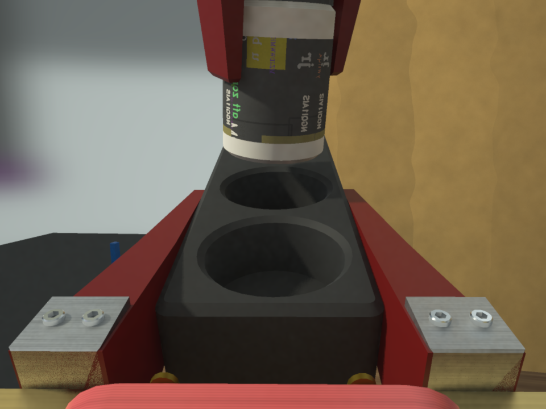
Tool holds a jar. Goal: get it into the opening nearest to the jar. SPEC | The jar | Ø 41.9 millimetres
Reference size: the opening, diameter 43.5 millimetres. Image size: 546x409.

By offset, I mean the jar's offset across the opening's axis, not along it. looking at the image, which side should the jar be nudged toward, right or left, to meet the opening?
right
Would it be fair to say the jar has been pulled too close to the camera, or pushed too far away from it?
pushed
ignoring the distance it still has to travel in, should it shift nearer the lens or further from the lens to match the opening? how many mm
nearer the lens, 6.8 mm
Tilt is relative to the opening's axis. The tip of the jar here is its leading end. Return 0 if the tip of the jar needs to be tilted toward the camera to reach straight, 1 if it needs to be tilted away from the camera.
1
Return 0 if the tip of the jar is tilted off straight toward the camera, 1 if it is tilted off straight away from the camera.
0
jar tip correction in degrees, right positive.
3
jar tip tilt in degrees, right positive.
-3
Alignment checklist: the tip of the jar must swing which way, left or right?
right
